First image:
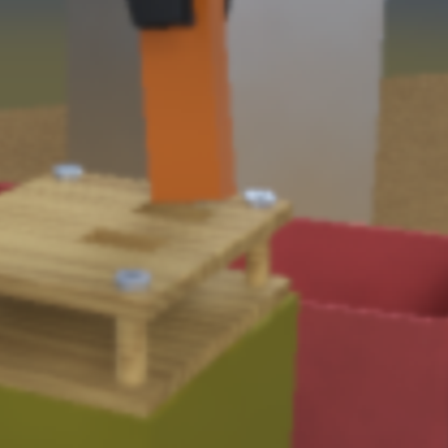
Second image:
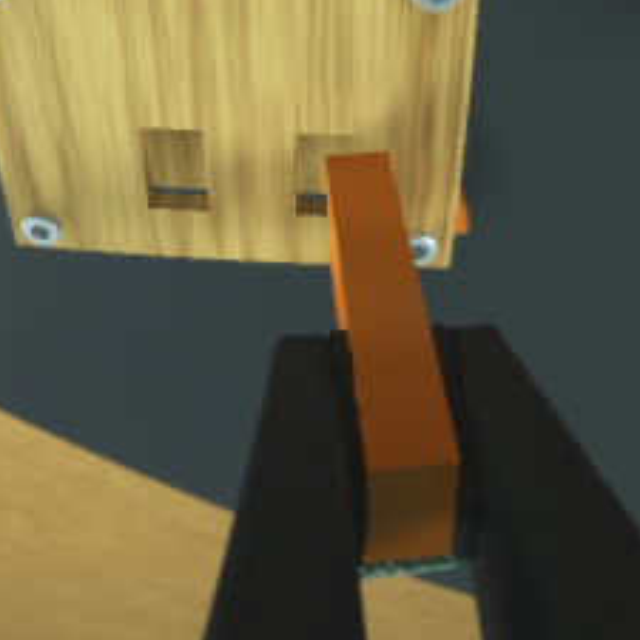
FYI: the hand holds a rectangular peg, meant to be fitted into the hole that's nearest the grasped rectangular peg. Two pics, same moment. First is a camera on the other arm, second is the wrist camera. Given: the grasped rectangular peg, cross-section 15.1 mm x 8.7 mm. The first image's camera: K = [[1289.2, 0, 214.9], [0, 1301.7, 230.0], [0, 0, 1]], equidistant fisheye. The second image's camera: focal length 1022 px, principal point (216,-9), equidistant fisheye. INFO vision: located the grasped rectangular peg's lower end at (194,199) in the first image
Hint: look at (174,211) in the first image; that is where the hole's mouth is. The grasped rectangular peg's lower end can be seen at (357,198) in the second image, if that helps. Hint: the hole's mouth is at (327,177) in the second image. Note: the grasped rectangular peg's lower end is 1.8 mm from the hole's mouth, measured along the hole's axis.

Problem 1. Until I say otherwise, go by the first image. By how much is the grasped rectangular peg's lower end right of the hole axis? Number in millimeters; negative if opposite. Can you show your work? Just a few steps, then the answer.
Tip at (194,199), hole at (174,211)
Gap along the axis ≈ 1.8 mm
Pushed straight in, it lands at (193,208)
Its miss has a component of 19.4 px right
Scale that way ≈ 4.97 px/mm
Offset = 19.4 / 4.97 = 3.9 mm
=> 3.9
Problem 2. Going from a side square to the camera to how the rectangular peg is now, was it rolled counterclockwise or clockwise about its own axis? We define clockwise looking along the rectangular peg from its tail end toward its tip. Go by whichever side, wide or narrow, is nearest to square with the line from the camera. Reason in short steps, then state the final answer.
Across its tip, its midline runs from (159,200) to (228,198)
Square to the camera, that would run from (156,201) to (231,196)
So it's rolled about 23° clockwise
=> clockwise
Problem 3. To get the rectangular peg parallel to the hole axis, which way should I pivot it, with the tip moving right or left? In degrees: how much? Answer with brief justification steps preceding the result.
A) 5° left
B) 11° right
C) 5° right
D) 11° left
Tip at (194,199)
30 mm back along its center line: (184,49)
If it were straight, that would be at (197,50)
The difference has a component of 13.7 px left
At about 5.04 px/mm, that's 13.7 / 5.04 = 2.7 mm
Its tail end leans asin(2.7 / 30) = 5° that way, so its tip points right
=> A
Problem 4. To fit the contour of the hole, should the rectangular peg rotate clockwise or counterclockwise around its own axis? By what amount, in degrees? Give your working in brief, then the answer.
Across its tip, its midline runs from (159,200) to (228,198)
Matched to the hole, that would run from (160,200) to (228,198)
So it's rolled about 2° counterclockwise
=> 2° clockwise
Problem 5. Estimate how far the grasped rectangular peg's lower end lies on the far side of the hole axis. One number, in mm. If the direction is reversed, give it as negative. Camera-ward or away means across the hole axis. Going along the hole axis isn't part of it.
3.0
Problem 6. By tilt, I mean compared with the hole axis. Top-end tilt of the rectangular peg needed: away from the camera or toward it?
The top end needs tilting 10° toward the camera.
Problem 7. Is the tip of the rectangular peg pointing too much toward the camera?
Yes
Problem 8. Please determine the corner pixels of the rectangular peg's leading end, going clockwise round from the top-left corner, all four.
(151,202), (168,197), (236,195), (221,200)
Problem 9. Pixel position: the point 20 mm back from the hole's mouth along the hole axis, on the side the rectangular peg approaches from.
(176,112)
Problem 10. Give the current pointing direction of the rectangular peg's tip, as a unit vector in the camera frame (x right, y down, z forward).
[0.07, 0.99, 0.11]
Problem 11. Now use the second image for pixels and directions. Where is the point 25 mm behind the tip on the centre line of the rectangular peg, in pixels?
(376,309)
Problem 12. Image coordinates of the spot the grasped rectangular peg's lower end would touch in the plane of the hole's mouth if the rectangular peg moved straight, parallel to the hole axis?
(357,189)
